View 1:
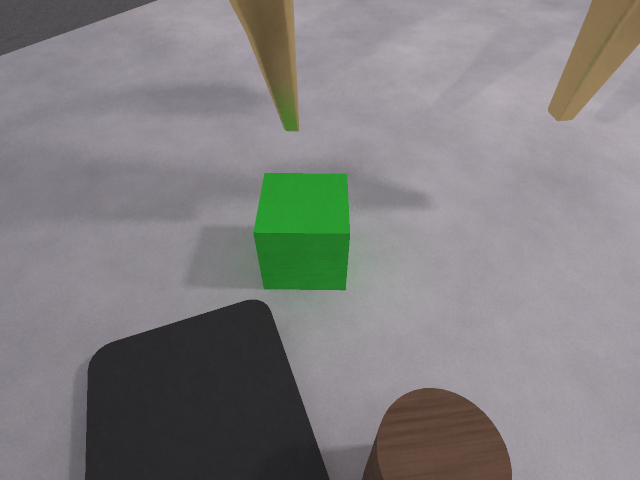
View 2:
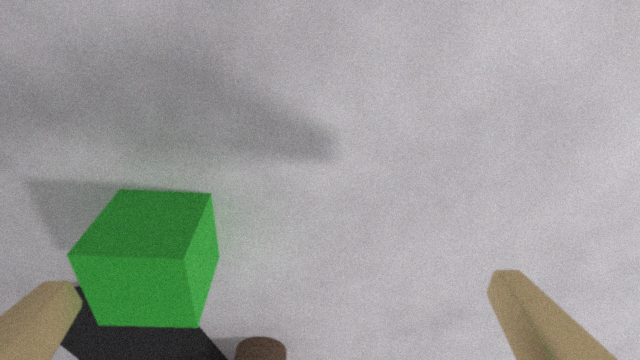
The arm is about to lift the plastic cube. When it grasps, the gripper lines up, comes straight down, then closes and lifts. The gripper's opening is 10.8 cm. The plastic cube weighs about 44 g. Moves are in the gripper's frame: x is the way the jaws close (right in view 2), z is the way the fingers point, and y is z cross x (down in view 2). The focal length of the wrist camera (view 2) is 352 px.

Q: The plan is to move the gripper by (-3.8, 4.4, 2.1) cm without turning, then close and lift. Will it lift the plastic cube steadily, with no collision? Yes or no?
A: No
